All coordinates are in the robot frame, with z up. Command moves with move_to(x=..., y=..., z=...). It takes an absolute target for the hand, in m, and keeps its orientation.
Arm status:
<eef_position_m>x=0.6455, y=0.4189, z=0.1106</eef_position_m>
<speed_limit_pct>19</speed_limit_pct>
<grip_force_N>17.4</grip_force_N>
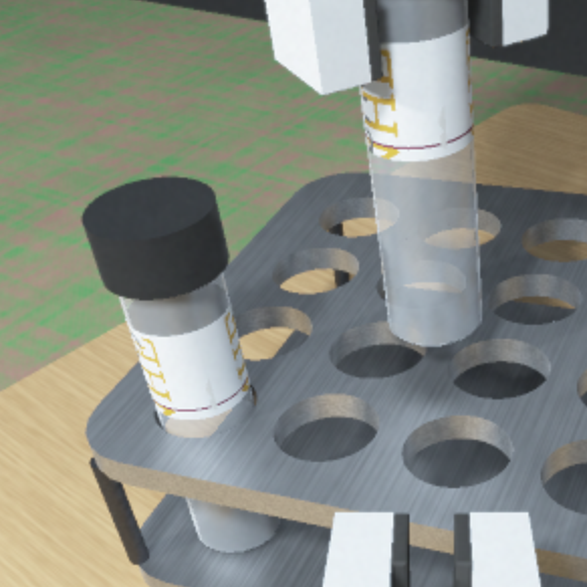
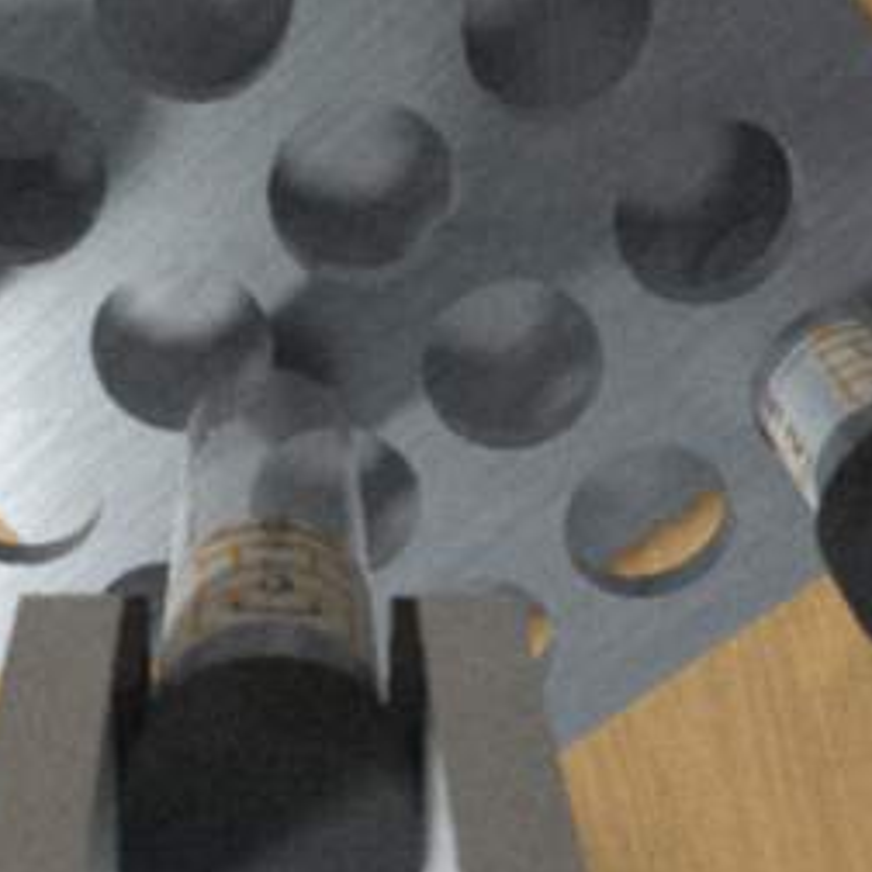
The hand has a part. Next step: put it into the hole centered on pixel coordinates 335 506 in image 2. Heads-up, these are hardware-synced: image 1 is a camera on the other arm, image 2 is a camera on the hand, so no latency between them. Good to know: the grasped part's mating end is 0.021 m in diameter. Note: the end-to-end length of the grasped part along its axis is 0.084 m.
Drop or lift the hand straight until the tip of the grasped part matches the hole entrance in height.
move_to(x=0.6455, y=0.4189, z=0.1024)
